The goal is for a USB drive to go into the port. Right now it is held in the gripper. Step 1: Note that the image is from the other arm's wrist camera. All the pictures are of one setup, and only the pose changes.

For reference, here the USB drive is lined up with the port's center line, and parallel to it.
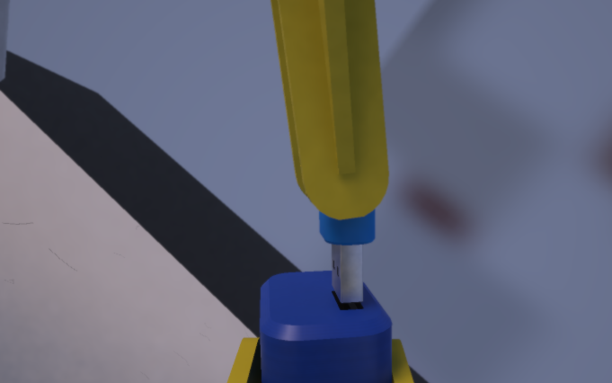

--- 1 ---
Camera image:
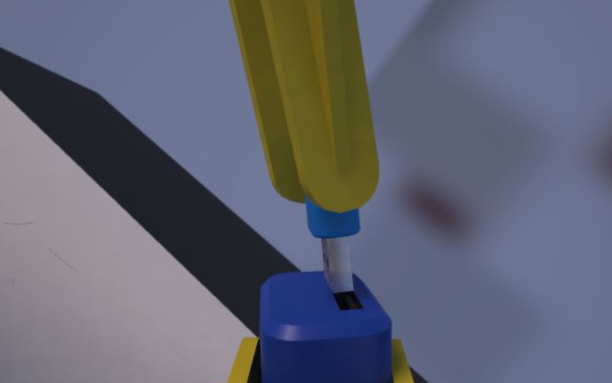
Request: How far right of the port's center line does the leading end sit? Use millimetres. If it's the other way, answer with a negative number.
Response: -2
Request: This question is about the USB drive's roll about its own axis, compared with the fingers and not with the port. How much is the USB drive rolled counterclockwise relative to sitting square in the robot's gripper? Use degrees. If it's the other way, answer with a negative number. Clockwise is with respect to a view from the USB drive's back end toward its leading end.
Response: -16
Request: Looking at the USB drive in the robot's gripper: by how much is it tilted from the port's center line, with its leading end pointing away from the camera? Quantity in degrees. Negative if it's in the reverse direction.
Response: 1
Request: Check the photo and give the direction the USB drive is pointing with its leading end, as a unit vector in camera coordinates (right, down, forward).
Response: [0.09, 0.98, 0.15]

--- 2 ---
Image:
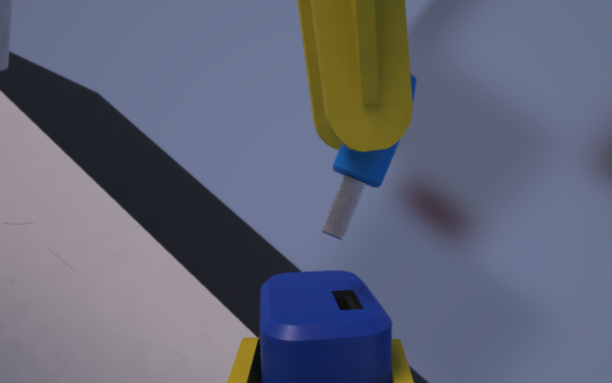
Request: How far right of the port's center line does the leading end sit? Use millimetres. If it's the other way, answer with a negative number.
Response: -3
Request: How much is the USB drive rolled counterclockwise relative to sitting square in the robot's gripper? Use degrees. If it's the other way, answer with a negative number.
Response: -10
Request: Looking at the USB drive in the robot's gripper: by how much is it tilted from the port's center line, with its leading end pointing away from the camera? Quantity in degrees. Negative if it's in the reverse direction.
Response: -5
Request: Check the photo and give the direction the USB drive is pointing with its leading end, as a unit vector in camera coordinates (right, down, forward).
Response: [-0.38, 0.92, 0.06]

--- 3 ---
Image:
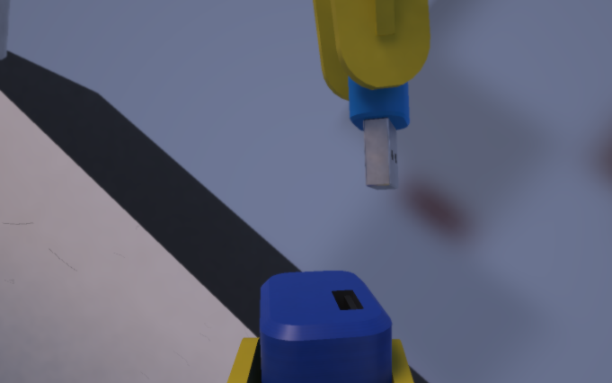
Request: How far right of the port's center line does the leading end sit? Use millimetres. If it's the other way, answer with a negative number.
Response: 7
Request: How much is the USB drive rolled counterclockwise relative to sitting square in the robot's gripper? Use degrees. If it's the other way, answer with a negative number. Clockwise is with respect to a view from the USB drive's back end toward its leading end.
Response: -23
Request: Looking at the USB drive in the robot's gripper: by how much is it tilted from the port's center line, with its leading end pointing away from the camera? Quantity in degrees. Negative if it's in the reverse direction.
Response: -9
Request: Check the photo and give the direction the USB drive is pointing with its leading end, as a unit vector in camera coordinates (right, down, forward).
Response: [0.04, 1.00, -0.02]

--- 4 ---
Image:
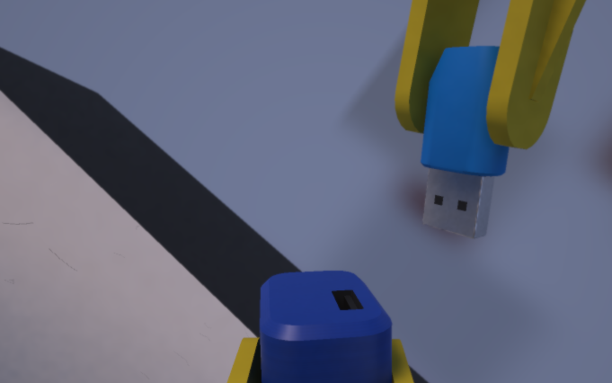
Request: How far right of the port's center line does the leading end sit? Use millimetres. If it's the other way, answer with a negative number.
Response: 21
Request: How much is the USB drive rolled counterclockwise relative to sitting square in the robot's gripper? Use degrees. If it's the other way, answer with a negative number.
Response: 1
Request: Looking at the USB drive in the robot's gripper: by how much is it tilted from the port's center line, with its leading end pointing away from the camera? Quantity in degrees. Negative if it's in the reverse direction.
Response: 5
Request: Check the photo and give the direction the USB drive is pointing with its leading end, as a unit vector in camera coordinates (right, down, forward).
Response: [-0.06, 0.97, 0.23]

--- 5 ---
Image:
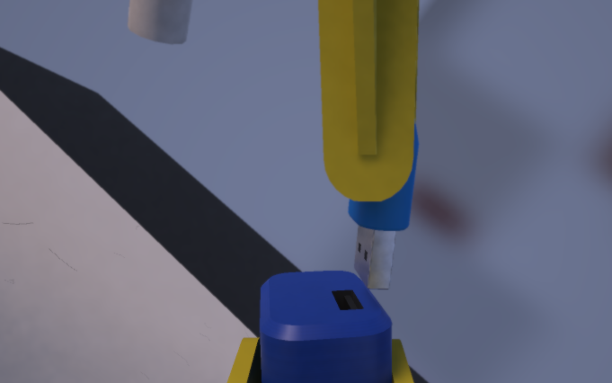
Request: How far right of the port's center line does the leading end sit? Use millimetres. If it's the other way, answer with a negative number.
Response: 5
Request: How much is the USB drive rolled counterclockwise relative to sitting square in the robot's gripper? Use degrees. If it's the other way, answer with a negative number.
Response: 21
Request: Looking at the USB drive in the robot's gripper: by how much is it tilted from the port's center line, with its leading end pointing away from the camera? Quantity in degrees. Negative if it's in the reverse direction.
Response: 3
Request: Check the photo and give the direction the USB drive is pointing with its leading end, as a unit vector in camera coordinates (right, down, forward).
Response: [-0.08, 0.98, 0.21]

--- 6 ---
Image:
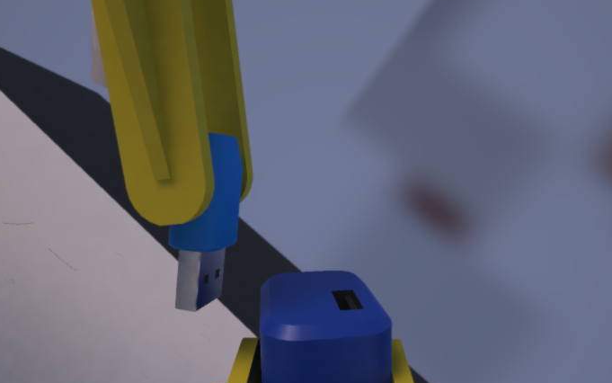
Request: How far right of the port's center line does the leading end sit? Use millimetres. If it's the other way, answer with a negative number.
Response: -30
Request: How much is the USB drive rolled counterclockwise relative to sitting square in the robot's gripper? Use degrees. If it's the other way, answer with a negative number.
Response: 0
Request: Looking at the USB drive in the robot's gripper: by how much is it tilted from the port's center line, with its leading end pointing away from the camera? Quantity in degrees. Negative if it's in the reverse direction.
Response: -1
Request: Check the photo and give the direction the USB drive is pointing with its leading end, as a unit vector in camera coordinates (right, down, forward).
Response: [-0.11, 0.99, 0.11]

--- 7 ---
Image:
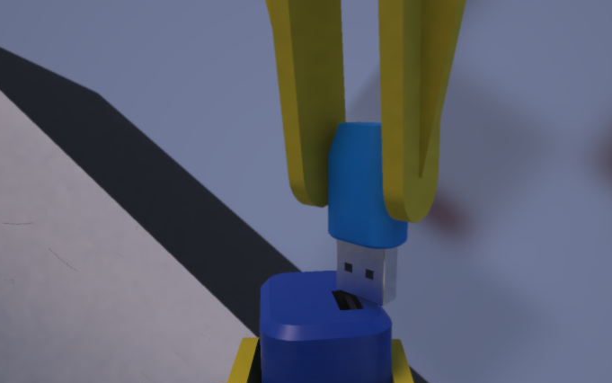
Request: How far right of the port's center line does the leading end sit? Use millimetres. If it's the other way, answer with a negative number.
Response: 4
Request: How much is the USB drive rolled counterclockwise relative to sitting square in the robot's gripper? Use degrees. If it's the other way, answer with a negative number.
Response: -8
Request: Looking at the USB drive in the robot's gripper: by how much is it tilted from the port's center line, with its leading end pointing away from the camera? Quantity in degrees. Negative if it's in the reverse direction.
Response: 6
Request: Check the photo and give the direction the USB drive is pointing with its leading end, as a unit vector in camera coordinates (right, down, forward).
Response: [0.00, 0.97, 0.25]
